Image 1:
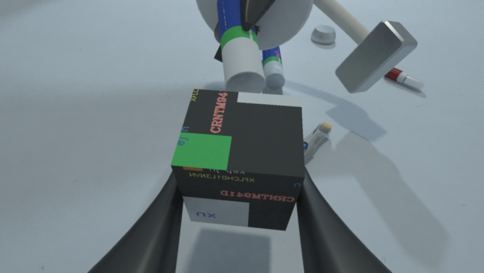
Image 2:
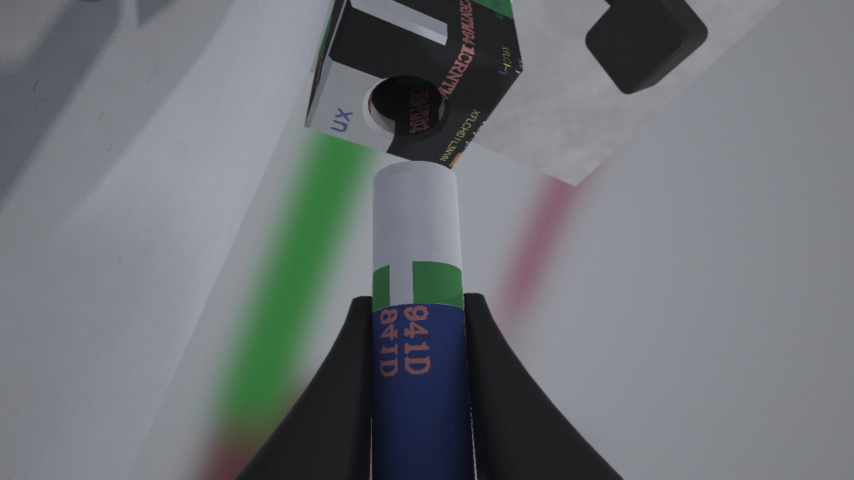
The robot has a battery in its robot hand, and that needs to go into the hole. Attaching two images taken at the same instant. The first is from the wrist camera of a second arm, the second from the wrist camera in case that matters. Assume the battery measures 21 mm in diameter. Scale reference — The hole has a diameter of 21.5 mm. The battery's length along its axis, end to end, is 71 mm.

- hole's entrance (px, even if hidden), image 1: (240, 126)
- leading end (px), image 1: (245, 86)
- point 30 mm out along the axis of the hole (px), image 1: (246, 84)
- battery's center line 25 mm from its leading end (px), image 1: (240, 52)
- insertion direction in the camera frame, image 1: [-0.10, 0.78, -0.62]
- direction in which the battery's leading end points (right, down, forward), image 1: [0.11, 0.85, -0.51]
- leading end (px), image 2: (414, 180)
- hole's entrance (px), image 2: (406, 110)
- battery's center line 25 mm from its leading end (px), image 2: (417, 275)
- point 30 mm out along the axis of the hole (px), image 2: (404, 193)
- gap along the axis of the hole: 24.8 mm
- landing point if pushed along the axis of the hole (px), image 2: (415, 114)
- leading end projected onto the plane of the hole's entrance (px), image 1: (240, 122)
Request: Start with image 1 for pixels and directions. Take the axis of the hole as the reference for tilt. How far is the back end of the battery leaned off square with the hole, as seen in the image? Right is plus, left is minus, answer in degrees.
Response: -12.5°
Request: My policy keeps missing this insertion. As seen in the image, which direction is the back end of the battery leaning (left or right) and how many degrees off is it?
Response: Left, 12.5 degrees
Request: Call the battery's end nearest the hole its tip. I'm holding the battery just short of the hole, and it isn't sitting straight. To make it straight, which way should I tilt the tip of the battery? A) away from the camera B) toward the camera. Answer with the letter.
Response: B
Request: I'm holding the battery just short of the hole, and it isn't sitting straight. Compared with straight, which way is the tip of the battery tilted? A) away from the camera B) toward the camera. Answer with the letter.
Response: A
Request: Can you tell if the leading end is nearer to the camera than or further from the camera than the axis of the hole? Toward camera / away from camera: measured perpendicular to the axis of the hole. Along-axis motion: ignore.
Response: nearer
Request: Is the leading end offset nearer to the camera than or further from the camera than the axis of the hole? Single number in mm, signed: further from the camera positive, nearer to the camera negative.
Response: -2.8
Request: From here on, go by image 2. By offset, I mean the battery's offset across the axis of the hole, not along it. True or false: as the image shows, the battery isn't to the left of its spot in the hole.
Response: True
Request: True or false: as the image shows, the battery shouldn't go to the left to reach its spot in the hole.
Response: False
